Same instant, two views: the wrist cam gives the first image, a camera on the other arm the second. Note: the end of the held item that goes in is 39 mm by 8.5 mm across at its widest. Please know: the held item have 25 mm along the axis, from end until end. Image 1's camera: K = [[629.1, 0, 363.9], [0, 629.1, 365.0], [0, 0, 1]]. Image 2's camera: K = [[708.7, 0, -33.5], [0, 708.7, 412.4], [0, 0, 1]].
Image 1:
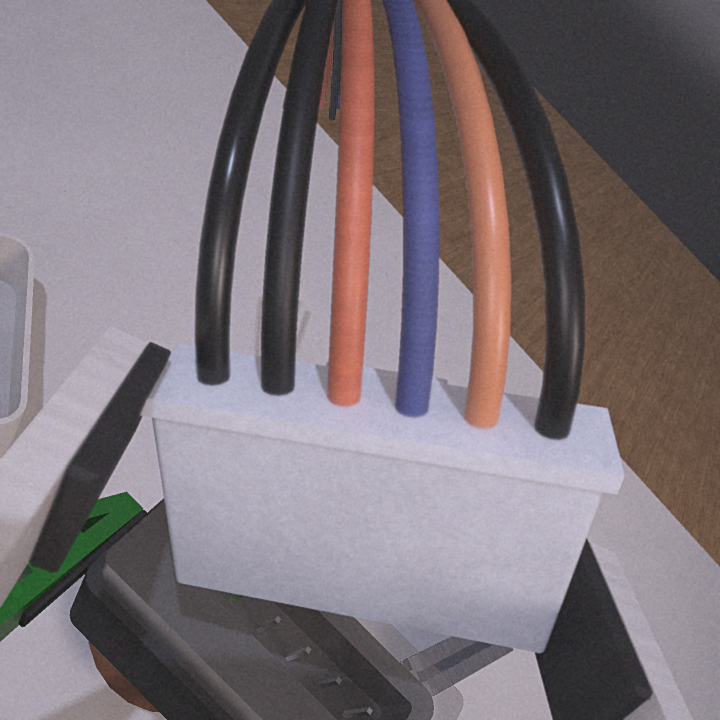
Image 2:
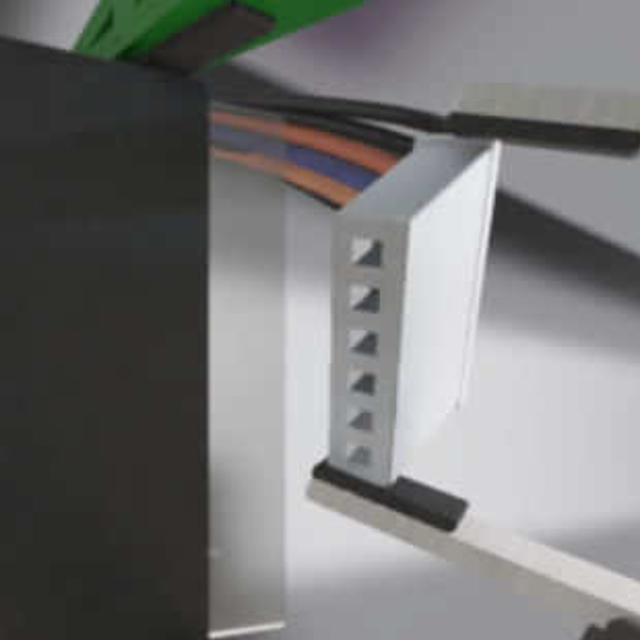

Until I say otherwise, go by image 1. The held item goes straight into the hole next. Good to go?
Not yet. Tilt the held item's tail end 32 degrees down in the image and 8 degrees away from the camera, pivoting on its leading end. Roll it 21 degrees clockwise, as seen from its tail end. Move the held item 1.9 mm down in the image and 1.1 mm away from the camera. Then slide it straight in.
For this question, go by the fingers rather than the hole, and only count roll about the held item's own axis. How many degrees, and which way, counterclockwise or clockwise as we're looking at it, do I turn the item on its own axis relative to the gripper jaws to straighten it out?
8 degrees counterclockwise
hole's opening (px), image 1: [296, 633]
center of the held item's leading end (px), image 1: [360, 584]
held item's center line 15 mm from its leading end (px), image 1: [370, 483]
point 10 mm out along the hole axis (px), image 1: [324, 620]
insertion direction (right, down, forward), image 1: [-0.43, 0.48, 0.76]
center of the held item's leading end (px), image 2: [362, 362]
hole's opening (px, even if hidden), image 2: [209, 376]
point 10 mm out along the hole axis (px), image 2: [275, 378]
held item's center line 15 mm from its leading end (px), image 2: [414, 309]
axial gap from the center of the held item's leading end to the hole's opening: 24.5 mm
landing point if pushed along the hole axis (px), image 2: [210, 357]
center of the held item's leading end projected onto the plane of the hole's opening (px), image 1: [284, 622]
